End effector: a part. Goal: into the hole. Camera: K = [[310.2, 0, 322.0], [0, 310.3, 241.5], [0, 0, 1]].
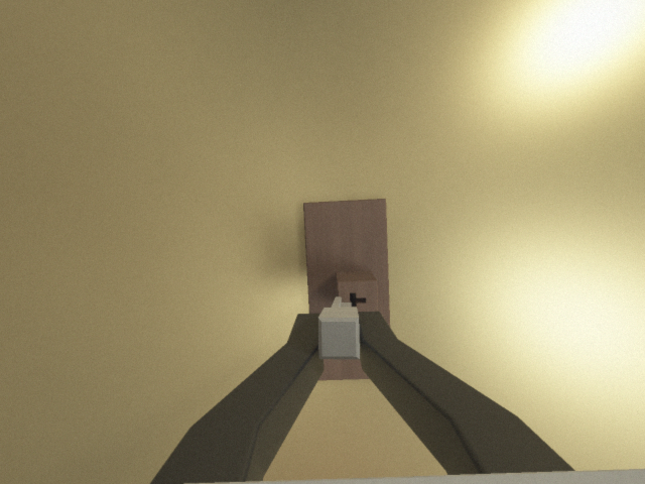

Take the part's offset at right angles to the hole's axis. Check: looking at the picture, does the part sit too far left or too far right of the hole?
Too far left

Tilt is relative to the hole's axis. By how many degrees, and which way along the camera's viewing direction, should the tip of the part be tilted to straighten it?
9.9° toward the camera

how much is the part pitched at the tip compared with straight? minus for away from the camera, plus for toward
-9.9°
